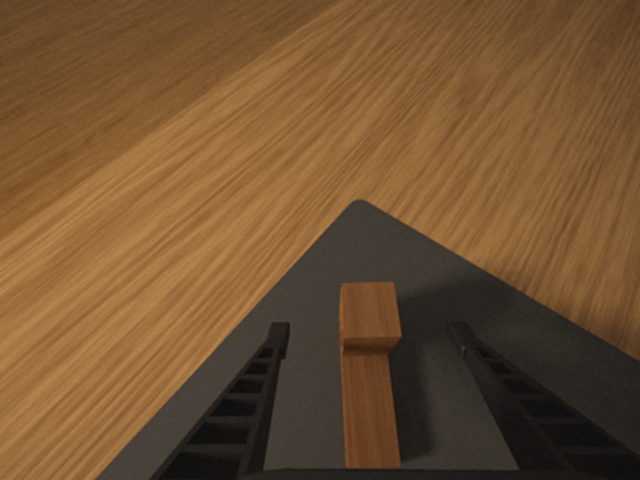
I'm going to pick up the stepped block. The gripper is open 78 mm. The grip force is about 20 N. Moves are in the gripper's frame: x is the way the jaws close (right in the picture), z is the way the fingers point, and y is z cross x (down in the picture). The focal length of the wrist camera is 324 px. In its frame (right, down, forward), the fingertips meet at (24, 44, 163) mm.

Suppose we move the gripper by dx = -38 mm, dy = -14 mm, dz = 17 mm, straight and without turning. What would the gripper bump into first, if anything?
The stepped block

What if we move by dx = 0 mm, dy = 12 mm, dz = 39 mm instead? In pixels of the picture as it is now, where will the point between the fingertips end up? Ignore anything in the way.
(359, 307)

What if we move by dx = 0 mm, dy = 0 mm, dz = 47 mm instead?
(359, 284)
